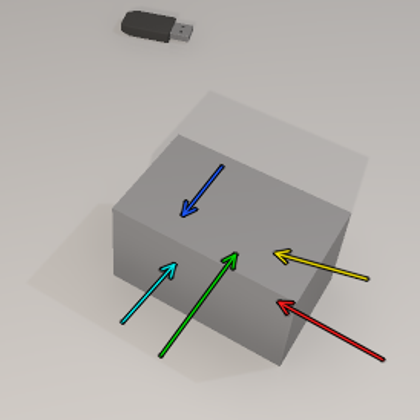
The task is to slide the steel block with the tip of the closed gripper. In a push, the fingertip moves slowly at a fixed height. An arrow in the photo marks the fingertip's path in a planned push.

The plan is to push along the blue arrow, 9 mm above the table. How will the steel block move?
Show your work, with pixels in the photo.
The push goes from [222, 166] to [183, 214].
In the photo, it goes mostly down.
The center of mass is at [226, 245]. Projected to the push's height, it's at [224, 265].
The push's line passes left of the center of mass.
Pushing down, left of the center of mass, turns it counterclockwise.
Answer: It slides, and turns counterclockwise by about 25° (seen from above).
